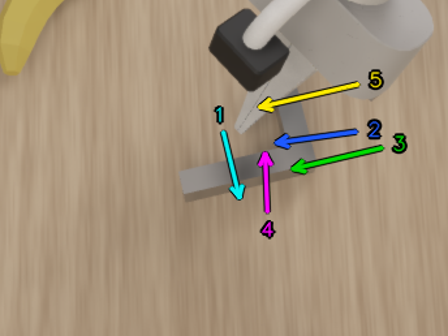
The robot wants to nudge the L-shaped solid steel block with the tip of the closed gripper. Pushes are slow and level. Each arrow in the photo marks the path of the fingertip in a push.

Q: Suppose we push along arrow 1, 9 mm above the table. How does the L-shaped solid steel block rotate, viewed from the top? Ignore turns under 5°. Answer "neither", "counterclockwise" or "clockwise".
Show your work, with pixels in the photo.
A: The push goes from [223, 132] to [239, 197].
In the photo, it goes mostly down.
The center of mass is at [263, 144].
The push's line passes left of the center of mass.
Pushing down, left of the center of mass, turns it counterclockwise.
Answer: counterclockwise
